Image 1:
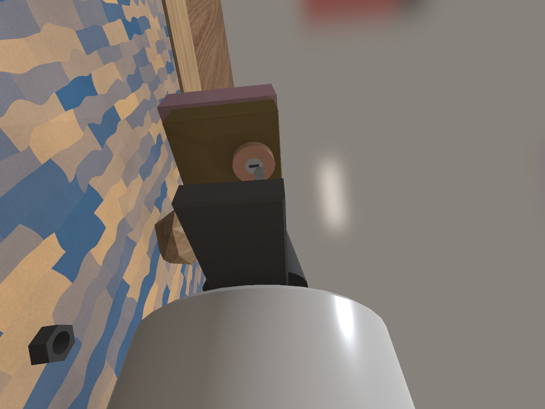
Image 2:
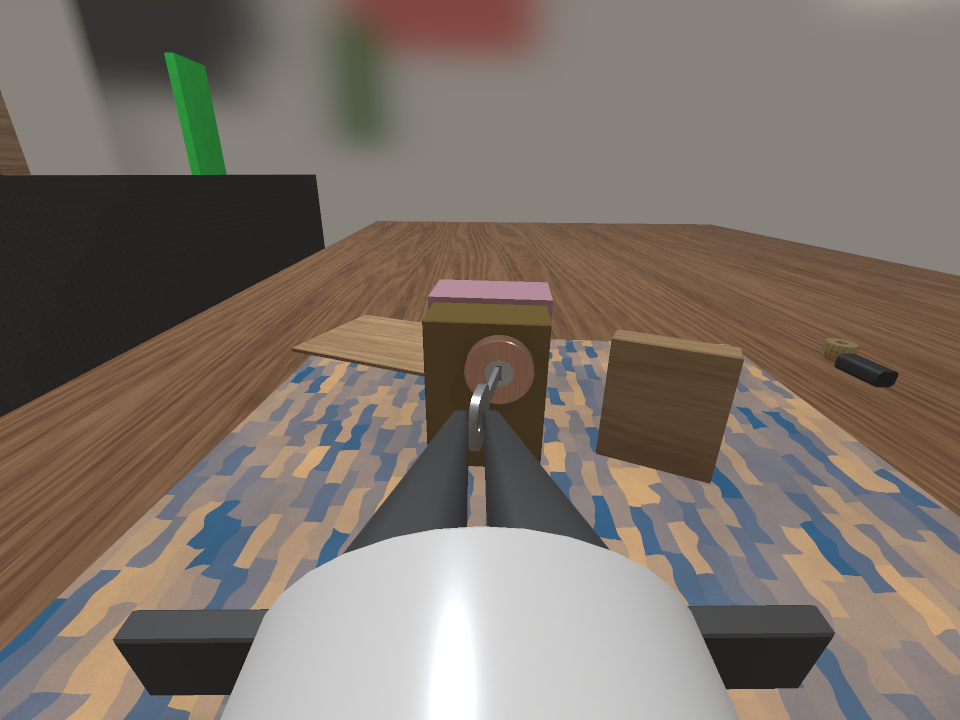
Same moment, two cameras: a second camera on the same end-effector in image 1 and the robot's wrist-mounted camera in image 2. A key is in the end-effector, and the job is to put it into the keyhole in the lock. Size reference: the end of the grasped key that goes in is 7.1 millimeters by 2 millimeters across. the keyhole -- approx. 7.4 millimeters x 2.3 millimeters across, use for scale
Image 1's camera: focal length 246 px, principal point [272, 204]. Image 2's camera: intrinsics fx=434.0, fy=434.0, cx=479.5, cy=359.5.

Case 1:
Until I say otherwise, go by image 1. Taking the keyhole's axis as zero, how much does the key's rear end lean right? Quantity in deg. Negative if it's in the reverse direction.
0
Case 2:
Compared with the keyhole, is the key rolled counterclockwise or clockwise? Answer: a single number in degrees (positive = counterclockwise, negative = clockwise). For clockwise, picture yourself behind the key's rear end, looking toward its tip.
0
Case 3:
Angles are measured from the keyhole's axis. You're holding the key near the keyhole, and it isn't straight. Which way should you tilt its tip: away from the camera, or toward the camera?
toward
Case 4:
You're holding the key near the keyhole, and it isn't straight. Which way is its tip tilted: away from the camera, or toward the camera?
away
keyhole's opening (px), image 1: [253, 166]
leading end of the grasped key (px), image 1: [257, 167]
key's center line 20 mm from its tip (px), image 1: [259, 178]
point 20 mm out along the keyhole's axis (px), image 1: [255, 180]
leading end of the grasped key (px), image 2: [498, 371]
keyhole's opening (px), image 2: [498, 373]
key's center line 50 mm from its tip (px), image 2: [472, 432]
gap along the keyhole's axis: 4 mm
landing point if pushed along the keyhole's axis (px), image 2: [498, 368]
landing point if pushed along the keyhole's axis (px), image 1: [257, 165]
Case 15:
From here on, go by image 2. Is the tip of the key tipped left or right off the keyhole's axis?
right
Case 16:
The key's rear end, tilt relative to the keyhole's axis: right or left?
left
